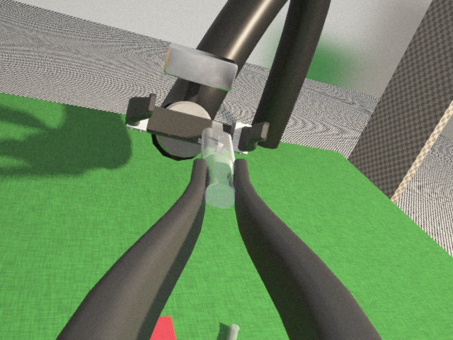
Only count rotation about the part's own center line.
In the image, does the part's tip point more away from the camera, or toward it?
away
